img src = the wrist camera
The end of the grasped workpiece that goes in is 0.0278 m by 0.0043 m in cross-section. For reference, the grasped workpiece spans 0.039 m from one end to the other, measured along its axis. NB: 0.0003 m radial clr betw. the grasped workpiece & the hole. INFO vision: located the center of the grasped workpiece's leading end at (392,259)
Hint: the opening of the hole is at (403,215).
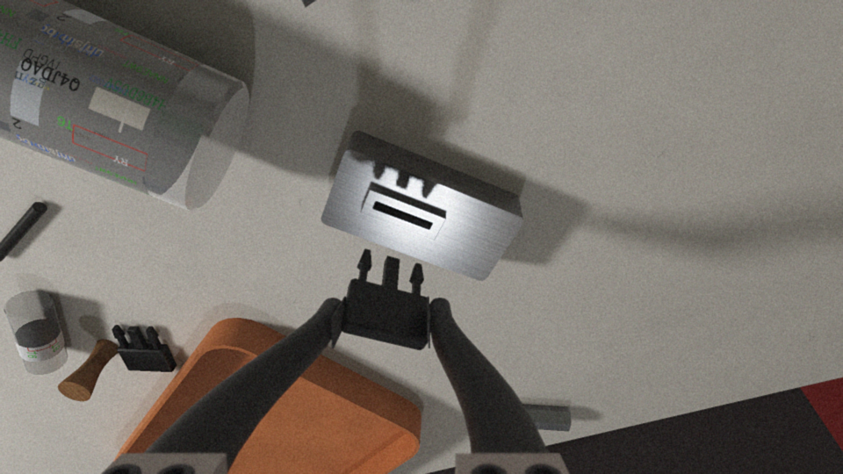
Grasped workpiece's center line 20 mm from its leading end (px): (388,297)
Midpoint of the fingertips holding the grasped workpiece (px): (386,309)
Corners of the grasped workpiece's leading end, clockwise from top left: (364,248), (422,264), (418,270), (361,255)
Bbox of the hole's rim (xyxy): [371, 200, 434, 230]
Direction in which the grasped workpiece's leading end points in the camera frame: [0.03, -0.69, 0.72]
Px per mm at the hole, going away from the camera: 1.8
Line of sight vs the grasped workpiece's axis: 47°
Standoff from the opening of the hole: 26.2 mm
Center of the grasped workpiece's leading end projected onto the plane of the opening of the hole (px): (398,223)

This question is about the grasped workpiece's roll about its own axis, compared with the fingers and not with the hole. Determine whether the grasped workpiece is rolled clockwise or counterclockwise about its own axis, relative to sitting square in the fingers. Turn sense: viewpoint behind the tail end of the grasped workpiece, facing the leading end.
Clockwise

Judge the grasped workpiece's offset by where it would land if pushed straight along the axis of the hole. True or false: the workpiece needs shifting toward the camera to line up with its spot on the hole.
True

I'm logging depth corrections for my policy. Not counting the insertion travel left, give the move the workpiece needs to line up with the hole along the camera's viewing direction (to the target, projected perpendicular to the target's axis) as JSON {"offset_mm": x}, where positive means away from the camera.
{"offset_mm": -4.9}

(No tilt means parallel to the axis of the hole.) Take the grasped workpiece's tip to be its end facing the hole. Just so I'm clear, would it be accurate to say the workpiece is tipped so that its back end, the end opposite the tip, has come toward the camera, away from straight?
No

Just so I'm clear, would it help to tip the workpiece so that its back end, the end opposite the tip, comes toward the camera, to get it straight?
Yes

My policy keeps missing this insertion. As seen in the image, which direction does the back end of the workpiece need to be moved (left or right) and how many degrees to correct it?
Left, 3 degrees

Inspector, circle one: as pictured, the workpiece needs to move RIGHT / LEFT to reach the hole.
Right

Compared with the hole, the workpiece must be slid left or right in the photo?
Right
